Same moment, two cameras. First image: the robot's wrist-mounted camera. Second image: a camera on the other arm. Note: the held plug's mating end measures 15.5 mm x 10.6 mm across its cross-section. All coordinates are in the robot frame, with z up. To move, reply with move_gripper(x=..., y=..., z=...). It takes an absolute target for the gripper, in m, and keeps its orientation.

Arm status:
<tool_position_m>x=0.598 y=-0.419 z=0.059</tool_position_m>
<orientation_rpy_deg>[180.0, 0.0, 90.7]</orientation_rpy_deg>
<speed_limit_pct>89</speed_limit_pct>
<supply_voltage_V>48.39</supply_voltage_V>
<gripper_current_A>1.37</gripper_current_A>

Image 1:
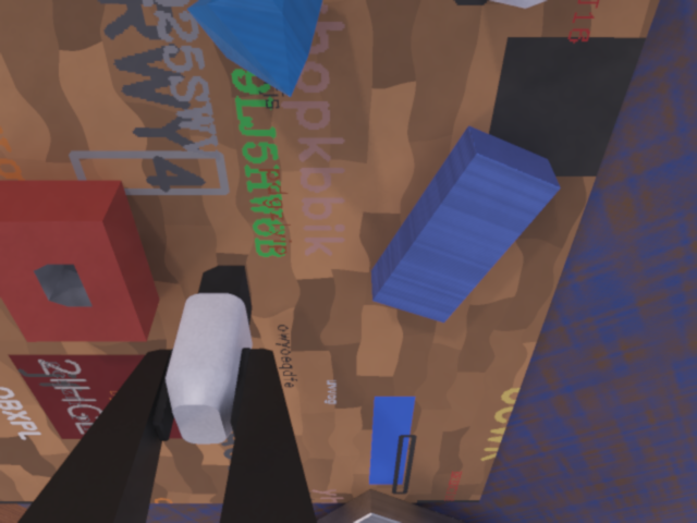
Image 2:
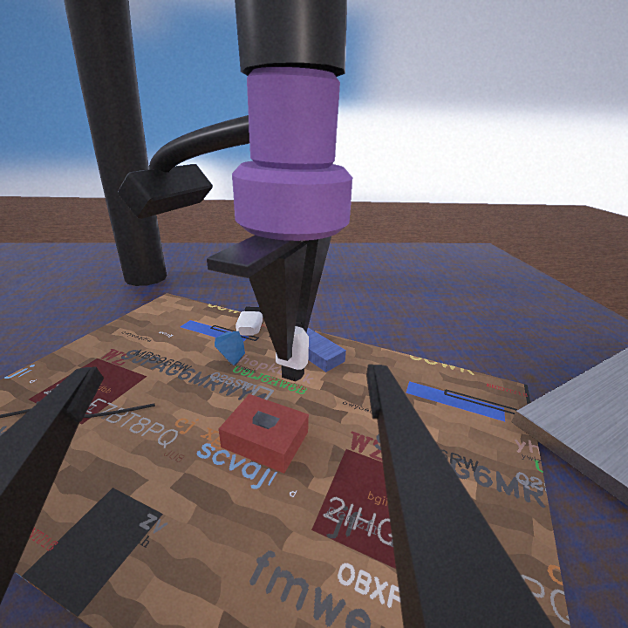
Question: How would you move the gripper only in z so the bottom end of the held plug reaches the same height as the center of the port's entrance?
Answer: move_gripper(x=0.598, y=-0.419, z=0.056)
